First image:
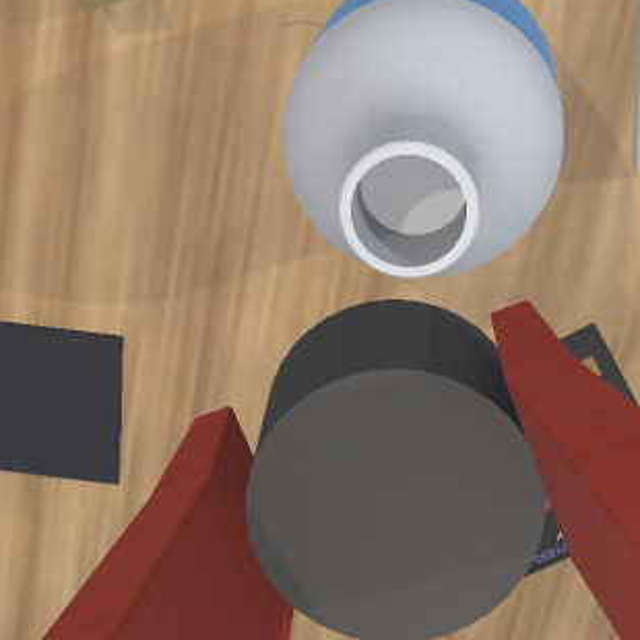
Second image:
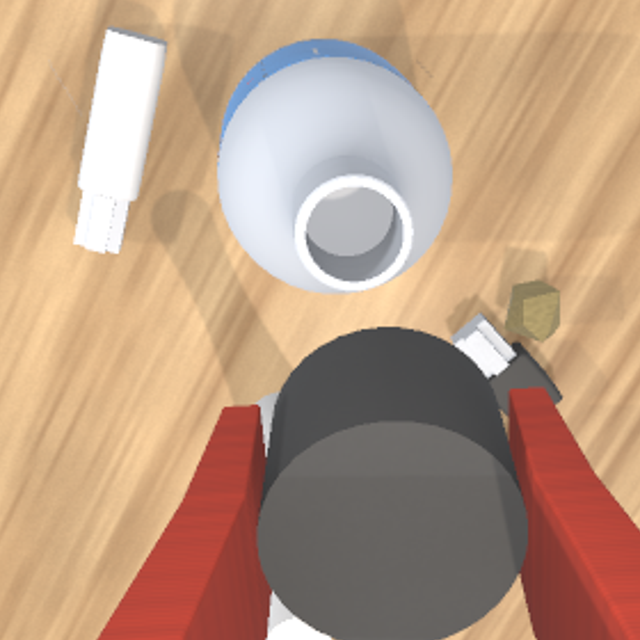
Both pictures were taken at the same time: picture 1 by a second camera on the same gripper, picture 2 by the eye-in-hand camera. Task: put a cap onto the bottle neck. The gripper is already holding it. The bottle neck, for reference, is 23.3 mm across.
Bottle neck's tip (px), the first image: (408, 211)
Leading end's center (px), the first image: (394, 422)
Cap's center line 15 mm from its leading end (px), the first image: (395, 475)
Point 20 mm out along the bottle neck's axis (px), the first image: (401, 250)
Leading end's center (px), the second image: (386, 431)
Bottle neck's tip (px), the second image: (355, 234)
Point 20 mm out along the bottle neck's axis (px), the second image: (364, 264)
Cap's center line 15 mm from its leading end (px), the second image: (390, 496)
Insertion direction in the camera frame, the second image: [-0.15, -0.39, 0.91]
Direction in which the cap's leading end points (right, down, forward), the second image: [-0.06, -0.44, 0.90]
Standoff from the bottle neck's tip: 86 mm
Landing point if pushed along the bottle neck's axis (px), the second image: (335, 240)
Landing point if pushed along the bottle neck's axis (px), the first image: (428, 200)
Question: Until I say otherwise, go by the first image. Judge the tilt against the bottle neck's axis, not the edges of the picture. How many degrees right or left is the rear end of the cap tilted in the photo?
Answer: 3° right.
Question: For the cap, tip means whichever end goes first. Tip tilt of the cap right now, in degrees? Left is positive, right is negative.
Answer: +3°
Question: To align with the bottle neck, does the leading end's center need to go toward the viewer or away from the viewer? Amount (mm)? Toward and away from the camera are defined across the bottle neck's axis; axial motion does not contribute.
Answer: 3 mm away
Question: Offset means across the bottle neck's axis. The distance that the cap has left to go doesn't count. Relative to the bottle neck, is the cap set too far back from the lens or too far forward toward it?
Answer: Too far forward toward the lens, 3 mm.
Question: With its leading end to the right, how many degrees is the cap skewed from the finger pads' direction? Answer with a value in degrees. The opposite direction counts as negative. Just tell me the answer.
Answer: 0
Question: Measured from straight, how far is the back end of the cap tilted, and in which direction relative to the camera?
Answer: 5°, toward the camera
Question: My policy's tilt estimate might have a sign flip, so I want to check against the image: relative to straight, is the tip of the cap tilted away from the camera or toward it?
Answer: The tip is tilted away from the camera.
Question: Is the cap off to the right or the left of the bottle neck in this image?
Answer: The right
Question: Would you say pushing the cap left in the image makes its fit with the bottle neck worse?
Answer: No
